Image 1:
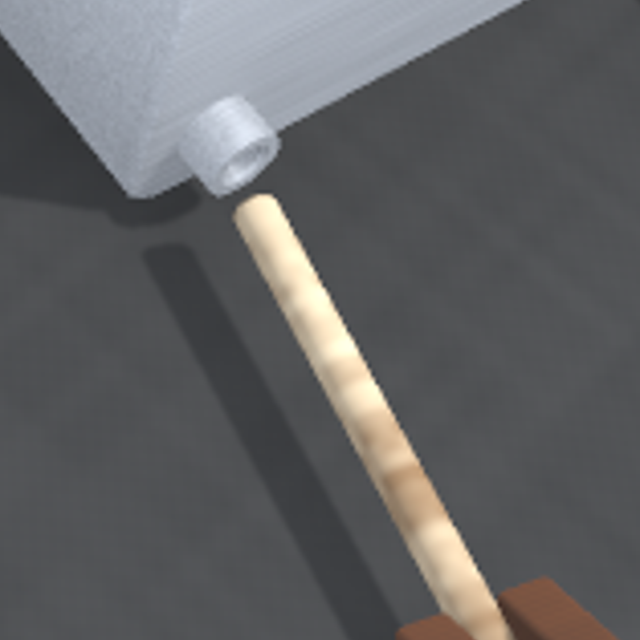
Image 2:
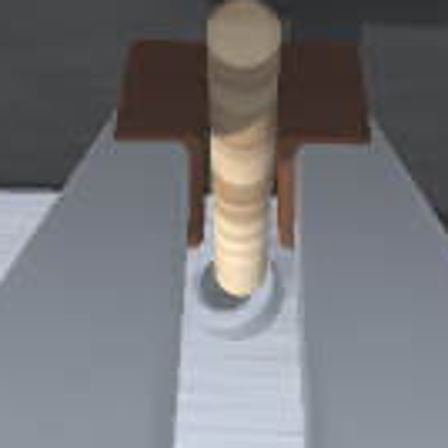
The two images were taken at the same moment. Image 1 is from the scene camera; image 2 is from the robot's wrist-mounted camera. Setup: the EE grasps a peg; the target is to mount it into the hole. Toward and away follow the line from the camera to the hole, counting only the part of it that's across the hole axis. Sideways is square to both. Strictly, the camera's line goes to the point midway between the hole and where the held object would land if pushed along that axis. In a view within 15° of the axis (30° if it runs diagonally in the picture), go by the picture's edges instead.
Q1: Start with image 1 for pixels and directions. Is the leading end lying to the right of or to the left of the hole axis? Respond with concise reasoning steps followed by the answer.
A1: Leading end at [251, 204], hole at [245, 165]
Gap along the axis ≈ 3.9 mm
Pushed straight in, it lands at [227, 175]
Its miss has a component of 19.6 px to the left
Scale that way ≈ 9.44 px/mm
Offset = 19.6 / 9.44 = 2.1 mm
Answer: left
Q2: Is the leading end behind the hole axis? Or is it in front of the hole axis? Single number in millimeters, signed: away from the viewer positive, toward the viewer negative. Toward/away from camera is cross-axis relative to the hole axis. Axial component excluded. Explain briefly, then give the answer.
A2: Image 1: leading end at [251, 204], hole at [245, 165]
Image 2: leading end at [240, 271], hole at [224, 280]
Let g be the gap along the axis, d the offset away from image 1's camera, and s the offset to the right in image 1
s ≈ -2.1 mm
In image 1 it looks 3.4 mm out along the axis: 0.94 g + 0.33 d = 3.4
In image 2 it looks -0.4 mm out along the axis: 0.3 g + 0.92 d + 0.27 s = -0.4
Solving: g = 4.0 mm, d = -1.1 mm
Answer: -1.1
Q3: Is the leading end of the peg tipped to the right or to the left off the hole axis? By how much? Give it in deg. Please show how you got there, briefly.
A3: Leading end at [251, 204]
30 mm back along its center line: [394, 469]
If it were straight, that would be at [447, 442]
The difference has a component of 57.4 px to the left
At about 10.16 px/mm, that's 57.4 / 10.16 = 5.6 mm
Its back end leans asin(5.6 / 30) = 11° that way, so its leading end points to the right
Answer: right, 11°
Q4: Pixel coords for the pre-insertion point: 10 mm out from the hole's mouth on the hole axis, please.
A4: [307, 240]
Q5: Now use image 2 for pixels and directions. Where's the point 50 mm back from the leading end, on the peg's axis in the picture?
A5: [242, 99]
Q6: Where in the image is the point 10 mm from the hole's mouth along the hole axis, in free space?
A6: [202, 256]
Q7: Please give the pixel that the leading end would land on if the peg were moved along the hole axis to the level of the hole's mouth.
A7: [249, 280]
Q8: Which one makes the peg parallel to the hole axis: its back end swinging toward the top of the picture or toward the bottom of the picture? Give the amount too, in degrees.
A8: down, 1°
